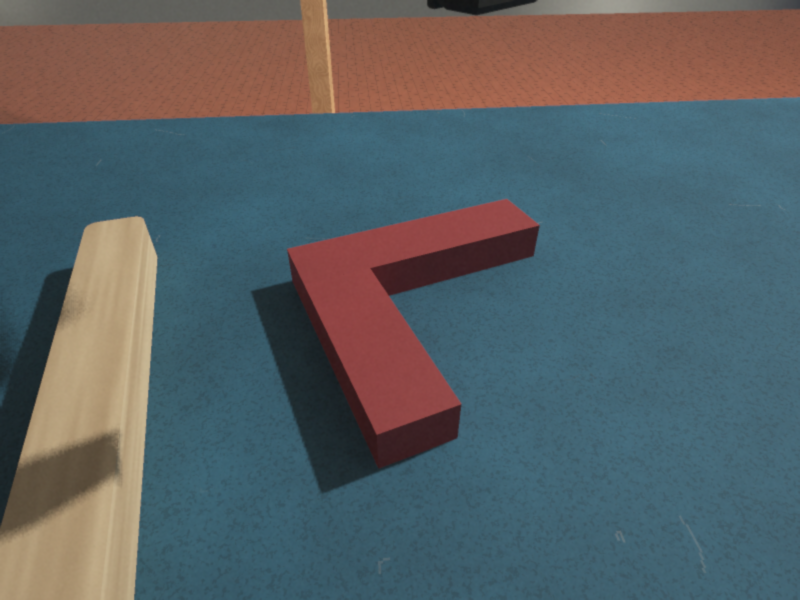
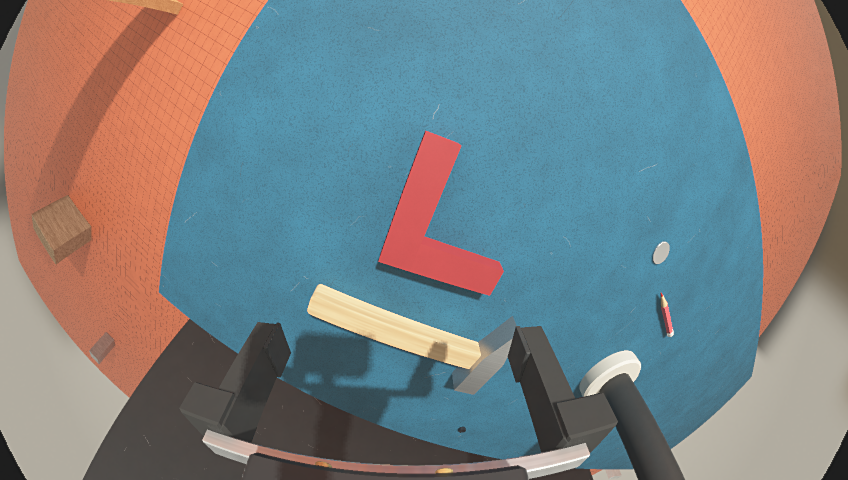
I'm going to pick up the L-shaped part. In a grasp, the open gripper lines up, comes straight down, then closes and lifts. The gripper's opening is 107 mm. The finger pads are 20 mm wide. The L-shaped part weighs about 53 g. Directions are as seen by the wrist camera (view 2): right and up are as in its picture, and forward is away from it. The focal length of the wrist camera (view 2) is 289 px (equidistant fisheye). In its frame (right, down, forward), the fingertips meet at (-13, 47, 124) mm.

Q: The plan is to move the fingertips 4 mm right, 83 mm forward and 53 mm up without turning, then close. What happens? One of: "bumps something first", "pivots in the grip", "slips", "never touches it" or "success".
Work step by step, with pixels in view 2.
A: Open fingertips: (339, 232) and (485, 232)
Their height above the table: 7 mm
Way in: clear.
The fingers overlap it by 8 mm from their tips.
Width at the pads: 32 mm
Once gripped, the pads press on it about 20° from head-on.
Weight: about 53 g
Center of mass: (434, 231), 17 mm horizontally from the middle of where it's gripped
The pads can hold that.
Answer: success
